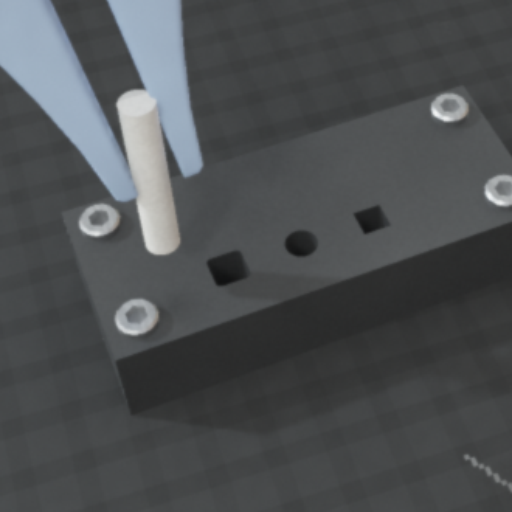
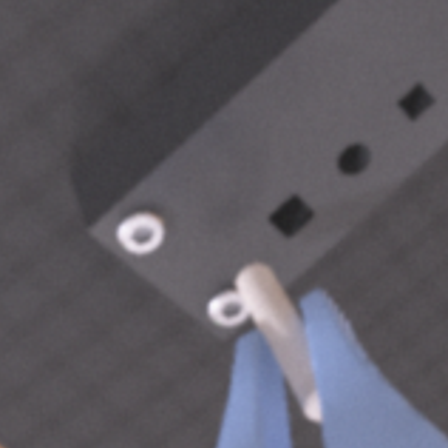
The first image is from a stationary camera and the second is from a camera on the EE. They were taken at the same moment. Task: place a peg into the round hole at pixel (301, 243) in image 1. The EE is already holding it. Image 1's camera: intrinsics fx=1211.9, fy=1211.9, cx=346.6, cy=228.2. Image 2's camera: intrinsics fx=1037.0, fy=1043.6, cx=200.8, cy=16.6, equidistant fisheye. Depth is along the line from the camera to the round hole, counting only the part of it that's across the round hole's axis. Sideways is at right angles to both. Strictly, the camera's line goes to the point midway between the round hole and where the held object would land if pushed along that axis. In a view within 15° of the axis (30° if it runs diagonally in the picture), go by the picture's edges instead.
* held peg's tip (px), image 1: [162, 241]
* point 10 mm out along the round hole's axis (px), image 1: [299, 206]
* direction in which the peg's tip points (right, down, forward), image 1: [0.01, 0.66, 0.75]
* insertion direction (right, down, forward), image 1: [0.00, 0.62, 0.79]
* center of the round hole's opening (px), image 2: [354, 159]
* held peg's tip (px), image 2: [254, 280]
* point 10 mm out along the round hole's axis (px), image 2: [381, 190]
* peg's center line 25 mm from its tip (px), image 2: [311, 379]
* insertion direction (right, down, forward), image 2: [-0.27, -0.34, 0.90]
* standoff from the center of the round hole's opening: 9 mm
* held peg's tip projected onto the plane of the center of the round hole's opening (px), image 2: [236, 247]
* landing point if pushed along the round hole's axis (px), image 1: [169, 274]

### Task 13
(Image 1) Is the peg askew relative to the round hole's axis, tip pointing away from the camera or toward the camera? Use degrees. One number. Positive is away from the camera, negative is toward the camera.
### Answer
-3

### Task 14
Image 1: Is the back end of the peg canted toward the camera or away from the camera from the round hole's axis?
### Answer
away

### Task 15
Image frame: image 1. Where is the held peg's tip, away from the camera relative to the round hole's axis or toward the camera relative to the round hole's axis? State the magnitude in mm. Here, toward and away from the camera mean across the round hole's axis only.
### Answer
toward, 3 mm

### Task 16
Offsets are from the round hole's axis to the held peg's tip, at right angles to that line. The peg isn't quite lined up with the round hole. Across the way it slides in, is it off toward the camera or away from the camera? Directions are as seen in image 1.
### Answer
toward

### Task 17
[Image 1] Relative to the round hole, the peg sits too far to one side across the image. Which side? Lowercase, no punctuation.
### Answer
left

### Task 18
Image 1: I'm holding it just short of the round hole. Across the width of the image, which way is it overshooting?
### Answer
To the left.

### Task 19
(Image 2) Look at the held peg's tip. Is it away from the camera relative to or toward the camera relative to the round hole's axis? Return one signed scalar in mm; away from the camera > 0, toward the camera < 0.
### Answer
1

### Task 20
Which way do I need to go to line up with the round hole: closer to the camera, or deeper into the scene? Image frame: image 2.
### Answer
Closer to the camera.
